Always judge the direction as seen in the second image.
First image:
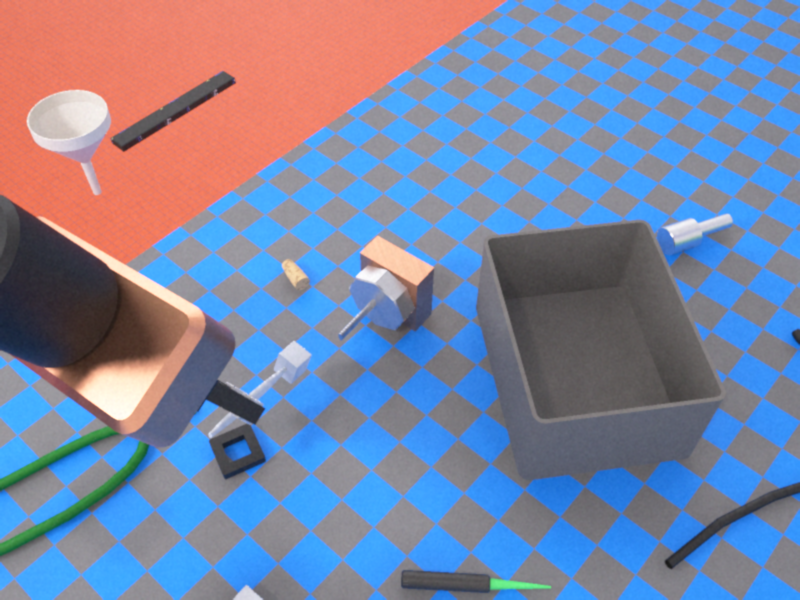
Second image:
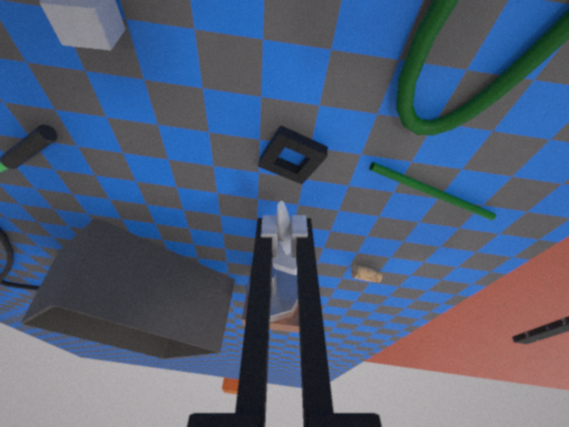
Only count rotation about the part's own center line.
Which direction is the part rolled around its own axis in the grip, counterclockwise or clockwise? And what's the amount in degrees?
19.0° clockwise
